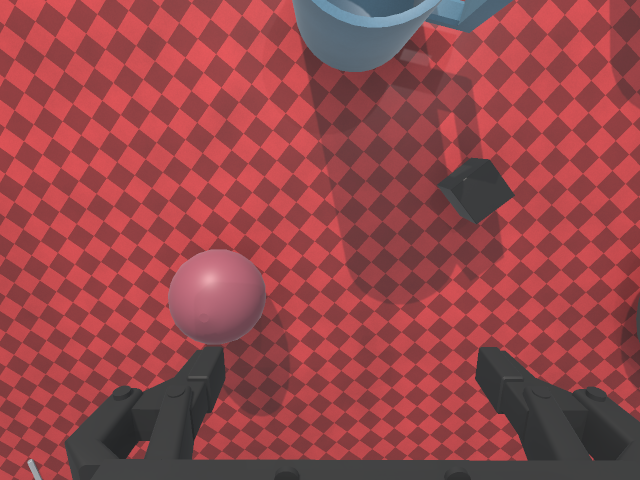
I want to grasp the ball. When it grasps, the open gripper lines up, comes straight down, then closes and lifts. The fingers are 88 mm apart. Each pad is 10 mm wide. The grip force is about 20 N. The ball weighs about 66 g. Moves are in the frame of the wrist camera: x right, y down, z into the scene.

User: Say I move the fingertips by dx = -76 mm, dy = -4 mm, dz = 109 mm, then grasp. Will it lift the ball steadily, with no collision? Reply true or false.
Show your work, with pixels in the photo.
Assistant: Open fingertips: (153, 299) and (287, 299)
Their height above the table: 25 mm
Way in: clear.
The fingers overlap it by 34 mm from their tips.
Width at the pads: 58 mm
Once gripped, the pads press on it head-on.
Weight: about 66 g
Center of mass: (218, 295), 5 mm horizontally from the middle of where it's gripped
The pads can hold that.
Answer: true

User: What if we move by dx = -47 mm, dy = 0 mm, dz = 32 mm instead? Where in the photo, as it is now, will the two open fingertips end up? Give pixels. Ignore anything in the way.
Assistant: (136, 337) and (336, 338)

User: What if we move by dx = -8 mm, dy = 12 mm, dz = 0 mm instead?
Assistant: (201, 398) and (452, 398)

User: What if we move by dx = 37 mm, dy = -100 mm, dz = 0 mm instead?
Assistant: (330, 77) and (581, 76)

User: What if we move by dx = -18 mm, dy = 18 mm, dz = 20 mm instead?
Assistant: (193, 391) and (411, 391)

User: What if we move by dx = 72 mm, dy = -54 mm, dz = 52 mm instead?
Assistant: (398, 218) and (576, 218)

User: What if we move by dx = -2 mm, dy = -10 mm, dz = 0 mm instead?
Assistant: (218, 334) and (469, 334)
